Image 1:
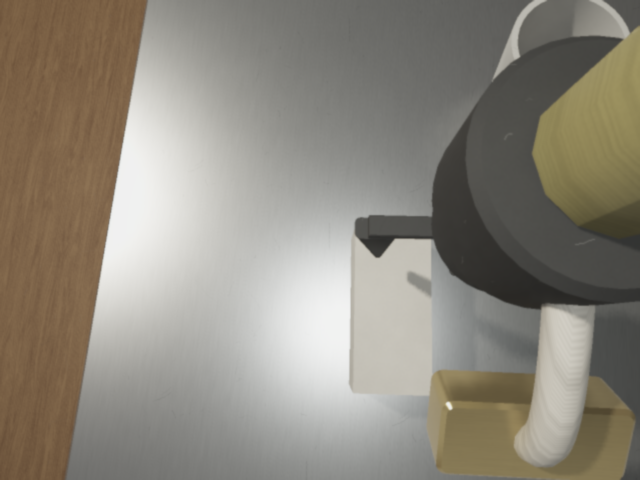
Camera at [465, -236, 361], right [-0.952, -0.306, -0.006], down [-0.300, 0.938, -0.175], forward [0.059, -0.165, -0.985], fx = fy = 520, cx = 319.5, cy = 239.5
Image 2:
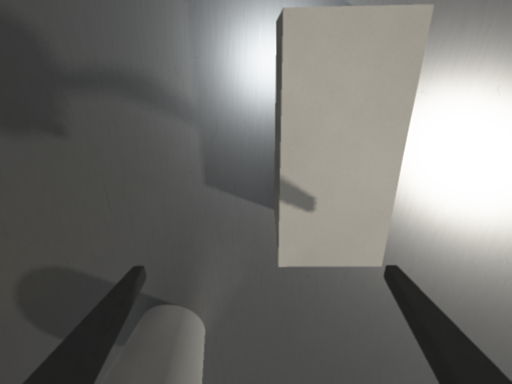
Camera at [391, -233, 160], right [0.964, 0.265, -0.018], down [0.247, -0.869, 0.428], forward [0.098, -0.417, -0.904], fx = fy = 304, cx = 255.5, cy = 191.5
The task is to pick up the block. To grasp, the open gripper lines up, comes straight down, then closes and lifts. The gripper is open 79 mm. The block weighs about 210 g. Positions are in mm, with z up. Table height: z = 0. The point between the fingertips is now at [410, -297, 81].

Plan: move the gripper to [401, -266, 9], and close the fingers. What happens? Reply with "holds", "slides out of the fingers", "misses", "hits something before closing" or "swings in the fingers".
hits something before closing
